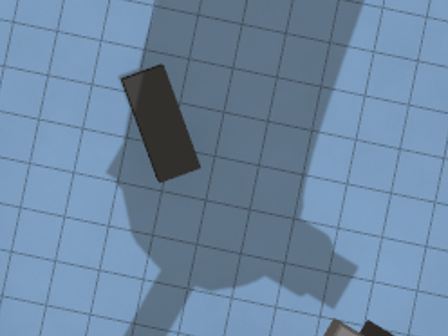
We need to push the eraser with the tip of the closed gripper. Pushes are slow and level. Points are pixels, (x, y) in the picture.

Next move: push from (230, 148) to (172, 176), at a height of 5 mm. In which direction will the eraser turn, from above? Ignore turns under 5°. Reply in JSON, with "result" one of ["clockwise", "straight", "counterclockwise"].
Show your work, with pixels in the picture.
In the picture, it goes mostly left.
The center of mass is at (160, 122).
The push's line passes below the center of mass.
Pushing left, below the center of mass, turns it clockwise.
Answer: {"result": "clockwise"}
